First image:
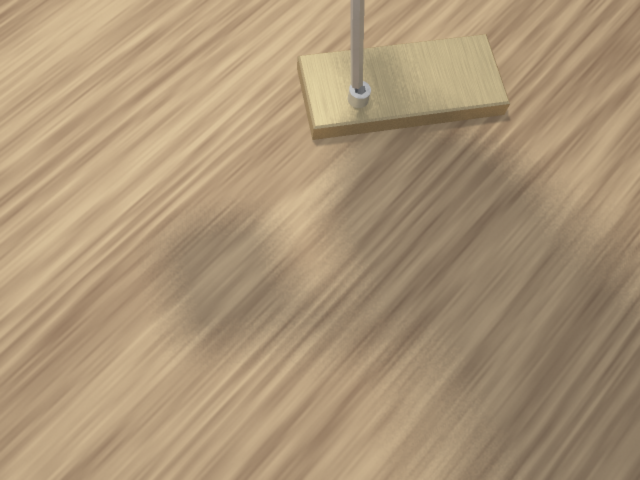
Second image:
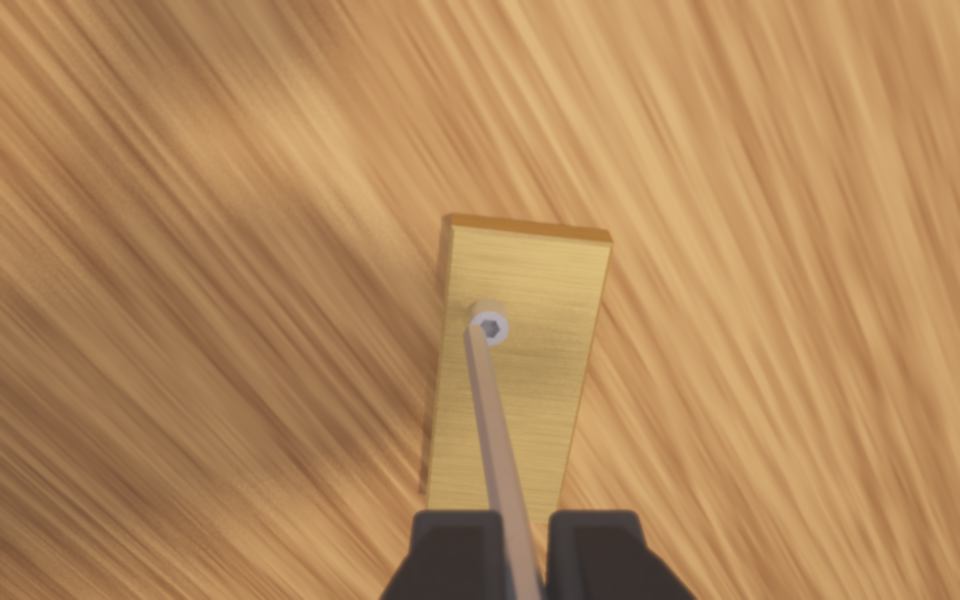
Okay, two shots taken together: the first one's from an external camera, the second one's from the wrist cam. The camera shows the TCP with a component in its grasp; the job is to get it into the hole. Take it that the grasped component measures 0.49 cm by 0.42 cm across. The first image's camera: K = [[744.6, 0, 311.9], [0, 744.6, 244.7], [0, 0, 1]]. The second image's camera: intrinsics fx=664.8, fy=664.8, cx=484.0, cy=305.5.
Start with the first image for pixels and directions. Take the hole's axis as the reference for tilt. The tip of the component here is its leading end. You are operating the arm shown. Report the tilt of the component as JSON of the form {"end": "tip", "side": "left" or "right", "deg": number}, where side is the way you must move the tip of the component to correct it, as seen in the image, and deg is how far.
{"end": "tip", "side": "left", "deg": 7}
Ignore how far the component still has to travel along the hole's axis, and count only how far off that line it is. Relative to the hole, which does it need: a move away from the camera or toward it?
away
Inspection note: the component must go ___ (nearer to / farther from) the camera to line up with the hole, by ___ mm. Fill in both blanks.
Farther from, 4.4 mm
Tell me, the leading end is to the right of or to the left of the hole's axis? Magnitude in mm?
Left, 1.7 mm
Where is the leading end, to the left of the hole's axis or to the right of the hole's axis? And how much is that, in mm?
Left, 1.7 mm
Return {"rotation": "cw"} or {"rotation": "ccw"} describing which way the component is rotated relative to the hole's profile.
{"rotation": "ccw"}
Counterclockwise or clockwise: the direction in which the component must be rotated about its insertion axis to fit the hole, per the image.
clockwise
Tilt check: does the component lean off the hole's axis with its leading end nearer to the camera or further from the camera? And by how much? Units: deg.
Nearer, 4°
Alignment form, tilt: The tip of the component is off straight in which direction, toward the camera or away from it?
The tip is off straight by 4° toward the camera.
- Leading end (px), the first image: [356, 84]
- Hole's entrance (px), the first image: [360, 89]
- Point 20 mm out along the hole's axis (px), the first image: [366, 58]
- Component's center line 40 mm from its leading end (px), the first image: [357, 8]
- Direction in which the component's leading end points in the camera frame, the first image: [0.05, 0.47, 0.88]
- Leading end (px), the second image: [474, 333]
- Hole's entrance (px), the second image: [489, 328]
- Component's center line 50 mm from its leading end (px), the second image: [501, 475]
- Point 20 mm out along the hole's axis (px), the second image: [488, 376]
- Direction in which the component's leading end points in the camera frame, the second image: [-0.09, -0.37, 0.92]
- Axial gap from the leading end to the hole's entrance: 8.7 mm
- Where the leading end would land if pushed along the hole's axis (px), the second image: [475, 314]
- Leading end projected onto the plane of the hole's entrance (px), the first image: [354, 97]
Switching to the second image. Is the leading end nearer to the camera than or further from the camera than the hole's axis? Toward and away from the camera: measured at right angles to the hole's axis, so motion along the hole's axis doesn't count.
Nearer
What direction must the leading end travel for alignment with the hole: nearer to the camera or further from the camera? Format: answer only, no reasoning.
Further
